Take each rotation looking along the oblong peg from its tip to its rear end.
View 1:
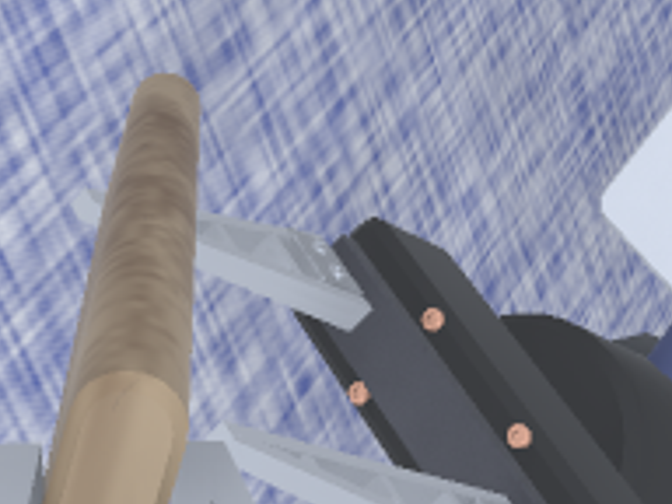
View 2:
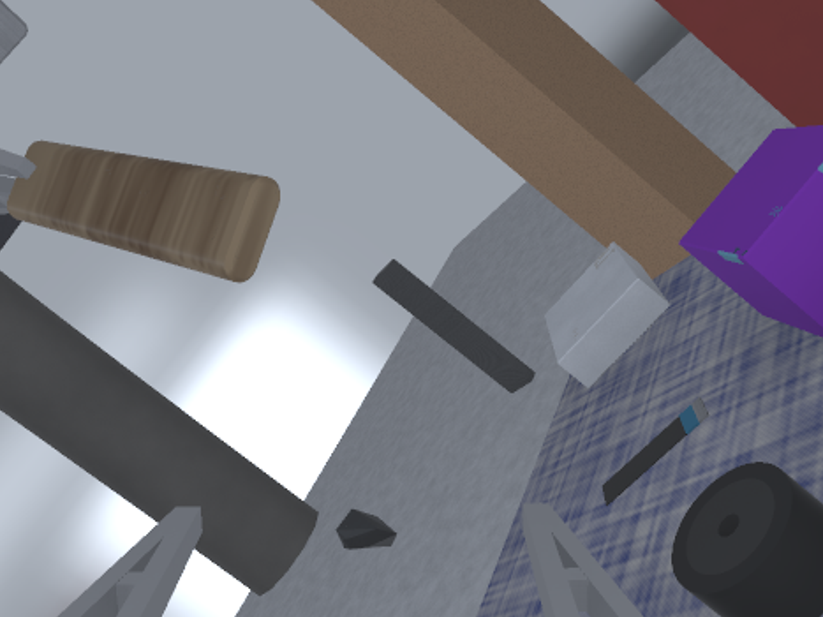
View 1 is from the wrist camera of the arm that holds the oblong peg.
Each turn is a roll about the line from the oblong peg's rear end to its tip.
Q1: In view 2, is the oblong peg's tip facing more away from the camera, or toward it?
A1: toward
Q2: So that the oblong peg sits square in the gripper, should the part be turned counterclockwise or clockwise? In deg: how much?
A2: 16 deg clockwise
